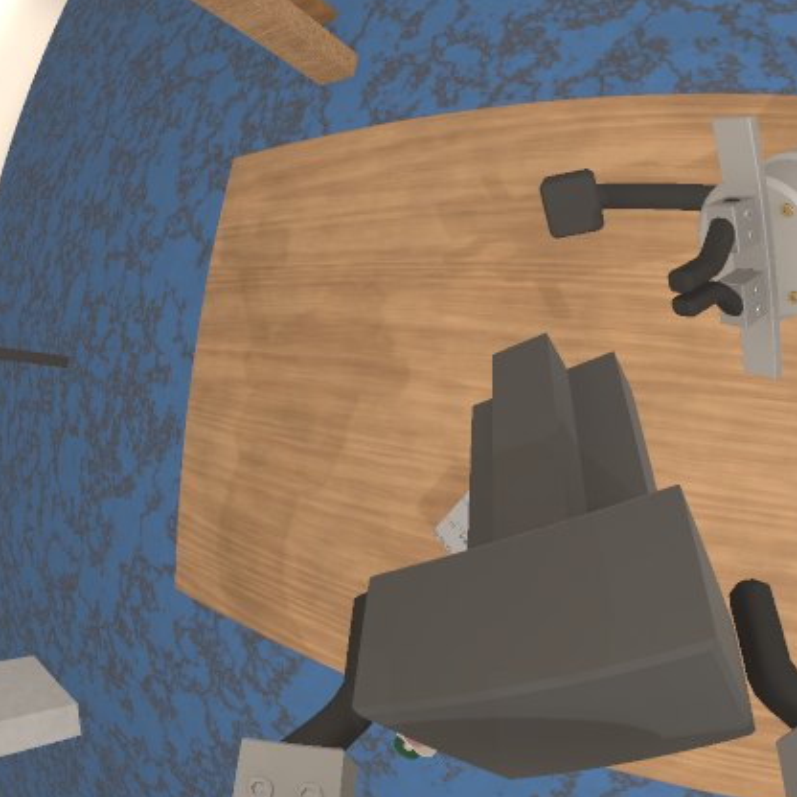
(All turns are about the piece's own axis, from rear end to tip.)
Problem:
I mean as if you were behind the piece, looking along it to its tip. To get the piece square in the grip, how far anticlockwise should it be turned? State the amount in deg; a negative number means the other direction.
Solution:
-28.3
